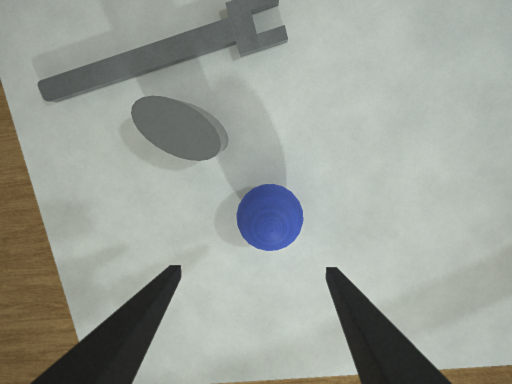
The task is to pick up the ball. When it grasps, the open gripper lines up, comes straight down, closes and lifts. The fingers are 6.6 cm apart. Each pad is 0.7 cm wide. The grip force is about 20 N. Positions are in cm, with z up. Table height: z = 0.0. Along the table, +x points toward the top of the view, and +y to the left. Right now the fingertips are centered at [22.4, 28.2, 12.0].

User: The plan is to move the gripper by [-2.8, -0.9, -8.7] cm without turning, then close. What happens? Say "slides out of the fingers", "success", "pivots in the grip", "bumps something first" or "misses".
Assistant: slides out of the fingers

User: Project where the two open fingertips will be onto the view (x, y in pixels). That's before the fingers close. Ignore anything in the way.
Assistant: [226, 246] and [311, 247]
